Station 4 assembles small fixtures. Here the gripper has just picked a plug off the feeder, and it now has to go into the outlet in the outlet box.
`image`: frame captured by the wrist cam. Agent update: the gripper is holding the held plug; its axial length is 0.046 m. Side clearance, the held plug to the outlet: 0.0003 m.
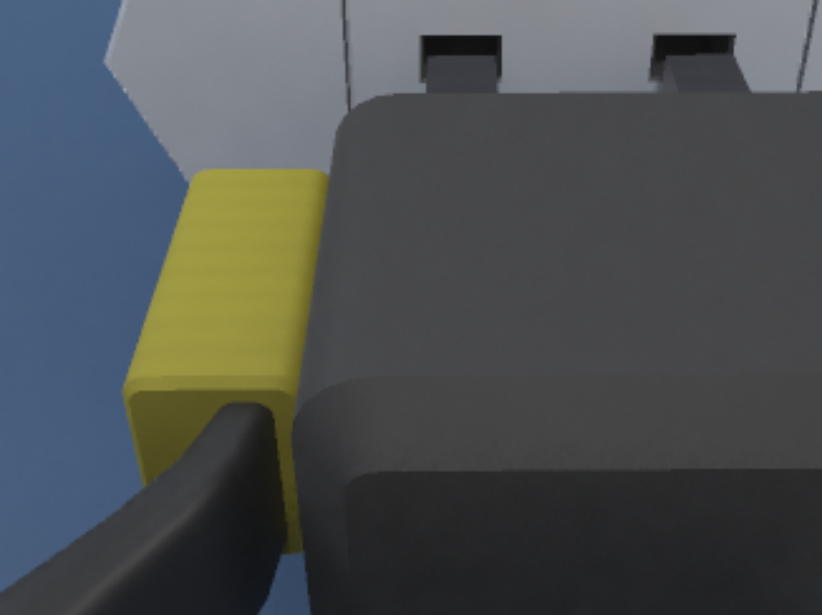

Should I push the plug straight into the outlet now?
Yes. It's lined up and straight, so slide it straight in.
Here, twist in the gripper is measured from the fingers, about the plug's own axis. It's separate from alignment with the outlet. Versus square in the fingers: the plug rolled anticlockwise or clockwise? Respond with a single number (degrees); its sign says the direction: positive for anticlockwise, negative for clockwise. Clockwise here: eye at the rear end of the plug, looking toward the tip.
0
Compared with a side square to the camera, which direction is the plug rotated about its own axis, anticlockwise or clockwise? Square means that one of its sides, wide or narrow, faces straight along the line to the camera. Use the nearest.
Clockwise
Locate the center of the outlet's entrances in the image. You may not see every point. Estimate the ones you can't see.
(576, 59)
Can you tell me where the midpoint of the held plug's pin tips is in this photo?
(578, 70)
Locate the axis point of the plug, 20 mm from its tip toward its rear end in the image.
(611, 223)
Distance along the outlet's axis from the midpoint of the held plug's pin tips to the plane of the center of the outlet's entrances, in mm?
1.8 mm
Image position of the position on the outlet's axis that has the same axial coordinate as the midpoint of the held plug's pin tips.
(578, 70)
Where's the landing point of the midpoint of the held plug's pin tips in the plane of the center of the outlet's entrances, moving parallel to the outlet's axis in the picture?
(576, 59)
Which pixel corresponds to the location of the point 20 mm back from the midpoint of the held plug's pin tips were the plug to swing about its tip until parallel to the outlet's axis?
(611, 223)
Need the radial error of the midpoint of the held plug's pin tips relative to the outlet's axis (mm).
0.0
